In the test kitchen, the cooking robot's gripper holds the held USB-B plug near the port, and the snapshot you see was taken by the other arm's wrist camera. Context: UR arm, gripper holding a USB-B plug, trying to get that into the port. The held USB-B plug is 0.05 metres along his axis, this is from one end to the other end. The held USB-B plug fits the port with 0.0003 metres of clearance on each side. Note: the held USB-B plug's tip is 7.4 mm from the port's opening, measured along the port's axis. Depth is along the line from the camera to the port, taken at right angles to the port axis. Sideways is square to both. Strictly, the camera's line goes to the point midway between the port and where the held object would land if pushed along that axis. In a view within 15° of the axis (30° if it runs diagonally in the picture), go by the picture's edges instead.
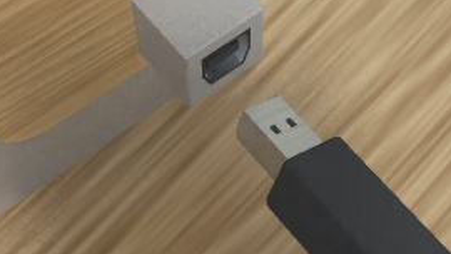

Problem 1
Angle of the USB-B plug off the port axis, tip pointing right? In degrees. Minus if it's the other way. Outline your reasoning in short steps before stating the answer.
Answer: Tip at [254, 116]
20 mm back along its center line: [334, 204]
If it were straight, that would be at [334, 204]
The difference has a component of 0.0 px left
At about 6.43 px/mm, that's 0.0 / 6.43 = 0.0 mm
Its rear end leans asin(0.0 / 20) = 0° that way
=> 0
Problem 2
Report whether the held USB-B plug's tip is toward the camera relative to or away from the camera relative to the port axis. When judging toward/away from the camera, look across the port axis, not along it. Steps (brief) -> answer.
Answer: Tip at [254, 116], port at [226, 58]
Gap along the axis ≈ 7.4 mm
Pushed straight in, it lands at [226, 86]
Its miss has a component of 20.3 px away from the camera
Scale that way ≈ 2.62 px/mm
Offset = 20.3 / 2.62 = 7.7 mm
=> Away
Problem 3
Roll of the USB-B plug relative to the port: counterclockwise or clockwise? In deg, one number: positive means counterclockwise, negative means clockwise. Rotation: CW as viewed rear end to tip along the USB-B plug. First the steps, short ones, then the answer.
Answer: Across its tip, its midline runs from [236, 124] to [271, 109]
Matched to the port, that would run from [234, 130] to [273, 103]
So it's rolled about 22° clockwise
=> -22
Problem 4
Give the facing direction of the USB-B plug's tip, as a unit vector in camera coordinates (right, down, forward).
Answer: [-0.61, -0.63, 0.49]
